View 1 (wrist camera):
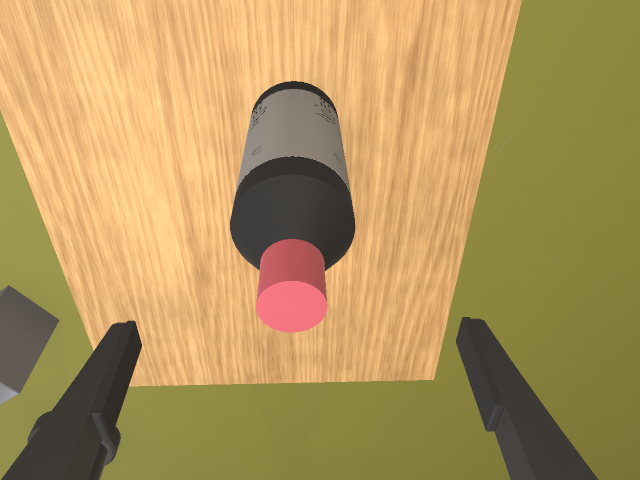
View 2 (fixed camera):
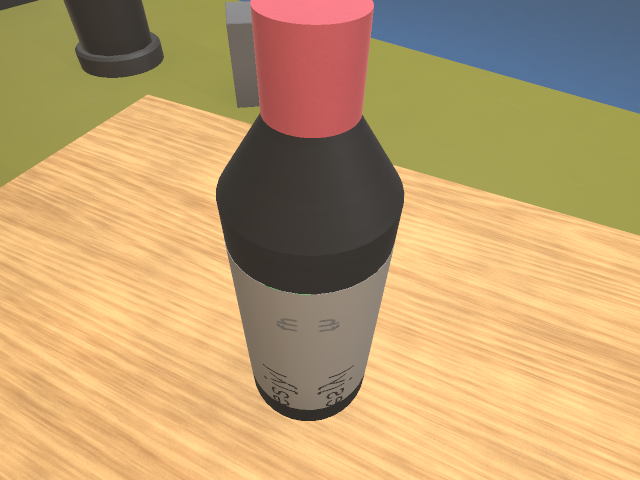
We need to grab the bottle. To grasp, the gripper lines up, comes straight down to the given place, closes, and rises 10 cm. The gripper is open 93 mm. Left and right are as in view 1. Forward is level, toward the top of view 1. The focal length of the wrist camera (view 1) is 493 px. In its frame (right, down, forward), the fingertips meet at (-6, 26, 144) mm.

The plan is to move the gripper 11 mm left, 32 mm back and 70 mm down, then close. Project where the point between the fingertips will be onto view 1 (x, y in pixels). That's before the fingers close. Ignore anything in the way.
(276, 264)

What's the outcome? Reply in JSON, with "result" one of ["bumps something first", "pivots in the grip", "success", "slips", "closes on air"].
{"result": "success"}

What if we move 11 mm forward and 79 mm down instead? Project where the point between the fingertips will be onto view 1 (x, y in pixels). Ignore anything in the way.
(299, 169)

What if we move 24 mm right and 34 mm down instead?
(368, 256)

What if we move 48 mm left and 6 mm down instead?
(139, 318)

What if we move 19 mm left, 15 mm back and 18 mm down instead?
(246, 322)

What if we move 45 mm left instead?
(145, 334)

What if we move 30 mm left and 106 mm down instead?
(234, 162)

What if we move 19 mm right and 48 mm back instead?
(359, 424)

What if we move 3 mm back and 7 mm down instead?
(300, 320)
